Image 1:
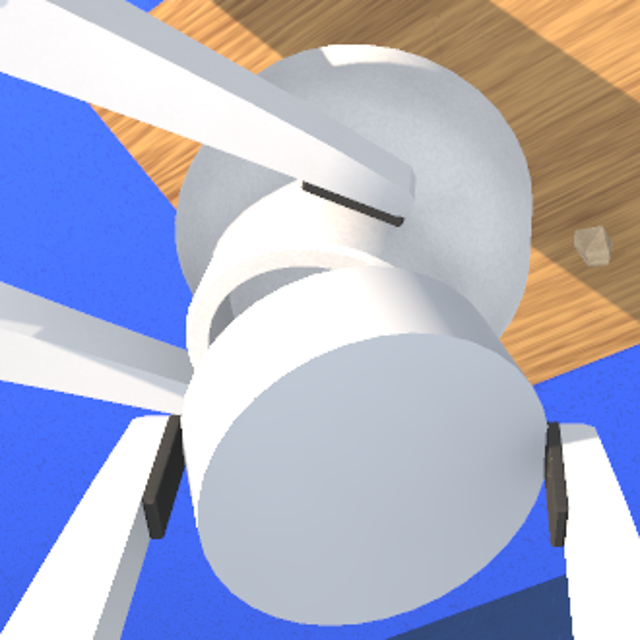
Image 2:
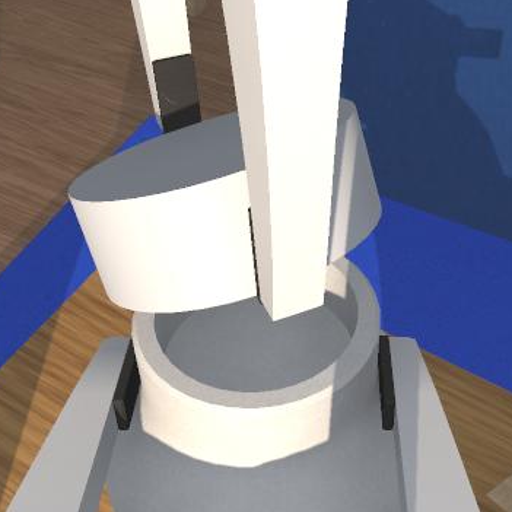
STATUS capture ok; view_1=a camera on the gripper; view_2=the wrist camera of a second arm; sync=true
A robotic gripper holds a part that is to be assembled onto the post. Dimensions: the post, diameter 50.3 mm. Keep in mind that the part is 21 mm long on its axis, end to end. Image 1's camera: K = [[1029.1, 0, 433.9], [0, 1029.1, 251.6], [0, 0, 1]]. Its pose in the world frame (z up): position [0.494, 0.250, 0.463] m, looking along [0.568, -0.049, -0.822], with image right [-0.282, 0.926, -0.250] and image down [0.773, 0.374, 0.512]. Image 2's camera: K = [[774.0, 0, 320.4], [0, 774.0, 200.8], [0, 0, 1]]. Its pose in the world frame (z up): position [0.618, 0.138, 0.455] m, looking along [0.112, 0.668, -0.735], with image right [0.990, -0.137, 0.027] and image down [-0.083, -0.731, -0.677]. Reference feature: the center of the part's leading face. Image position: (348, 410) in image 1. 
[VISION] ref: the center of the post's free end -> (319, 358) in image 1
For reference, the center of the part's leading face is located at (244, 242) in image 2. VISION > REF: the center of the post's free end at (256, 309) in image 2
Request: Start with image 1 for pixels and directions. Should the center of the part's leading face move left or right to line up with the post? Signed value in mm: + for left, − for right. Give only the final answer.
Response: +7
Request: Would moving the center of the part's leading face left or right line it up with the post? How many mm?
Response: left, 7 mm
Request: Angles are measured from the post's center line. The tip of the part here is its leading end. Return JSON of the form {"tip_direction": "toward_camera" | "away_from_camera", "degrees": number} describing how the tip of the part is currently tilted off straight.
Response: {"tip_direction": "away_from_camera", "degrees": 13}
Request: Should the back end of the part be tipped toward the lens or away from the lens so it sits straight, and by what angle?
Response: Away from the lens, 13°
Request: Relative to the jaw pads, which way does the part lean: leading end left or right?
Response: left
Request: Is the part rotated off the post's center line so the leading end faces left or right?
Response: left
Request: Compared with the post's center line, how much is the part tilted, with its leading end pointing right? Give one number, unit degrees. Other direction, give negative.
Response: -22
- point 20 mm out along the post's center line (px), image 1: (296, 436)
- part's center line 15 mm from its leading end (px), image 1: (371, 464)
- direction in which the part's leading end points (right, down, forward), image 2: [0.26, 0.92, 0.30]
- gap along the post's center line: 12 mm
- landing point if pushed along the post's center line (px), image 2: (247, 285)
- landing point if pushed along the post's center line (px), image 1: (359, 364)
